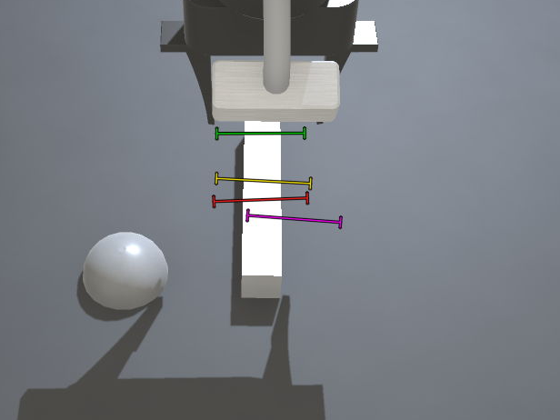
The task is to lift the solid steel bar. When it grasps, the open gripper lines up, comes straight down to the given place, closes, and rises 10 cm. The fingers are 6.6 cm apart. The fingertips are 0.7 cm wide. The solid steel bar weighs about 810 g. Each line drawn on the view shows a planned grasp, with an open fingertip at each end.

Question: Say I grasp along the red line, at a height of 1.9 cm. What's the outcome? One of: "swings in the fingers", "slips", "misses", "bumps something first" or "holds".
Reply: holds
